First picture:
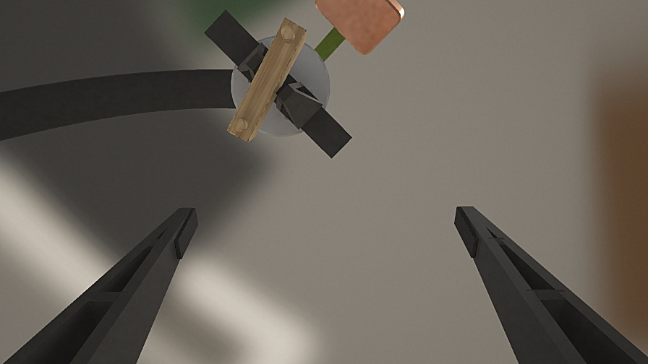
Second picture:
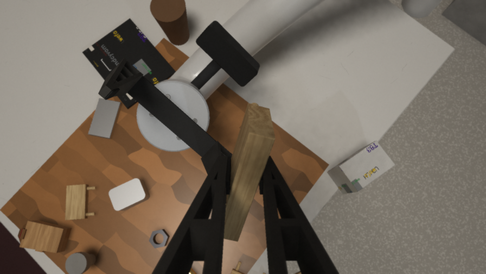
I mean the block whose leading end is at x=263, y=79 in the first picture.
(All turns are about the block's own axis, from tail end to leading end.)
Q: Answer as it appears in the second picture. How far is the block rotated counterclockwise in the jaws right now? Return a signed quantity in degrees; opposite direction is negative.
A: -16
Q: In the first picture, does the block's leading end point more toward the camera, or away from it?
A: Toward
